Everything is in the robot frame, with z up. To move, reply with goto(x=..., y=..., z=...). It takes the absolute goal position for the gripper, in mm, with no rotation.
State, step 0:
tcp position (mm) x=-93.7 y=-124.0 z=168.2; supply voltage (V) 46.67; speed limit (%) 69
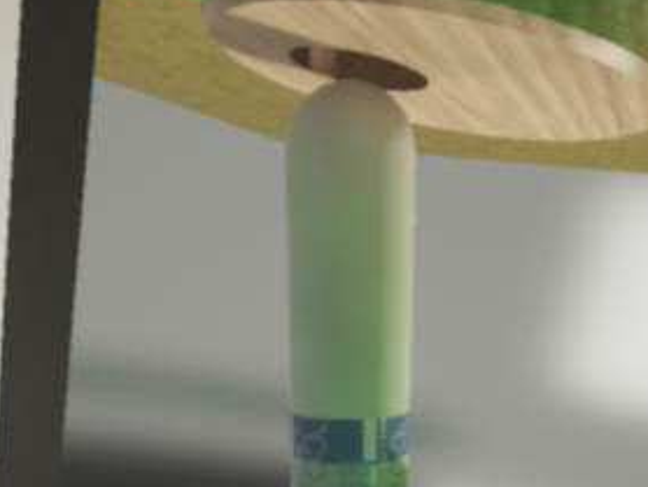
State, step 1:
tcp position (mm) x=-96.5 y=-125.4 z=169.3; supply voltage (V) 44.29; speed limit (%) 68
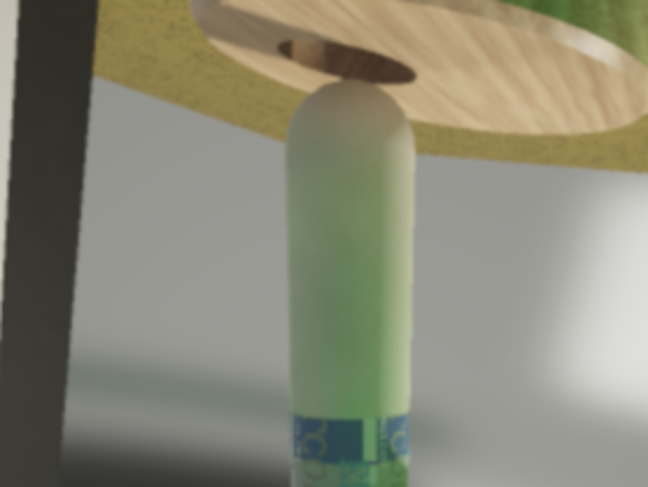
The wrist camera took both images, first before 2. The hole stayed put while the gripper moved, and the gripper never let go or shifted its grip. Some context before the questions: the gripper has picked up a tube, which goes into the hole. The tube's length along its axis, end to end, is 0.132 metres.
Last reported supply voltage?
44.29 V

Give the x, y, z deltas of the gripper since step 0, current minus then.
x=-2.8 y=-1.4 z=1.1
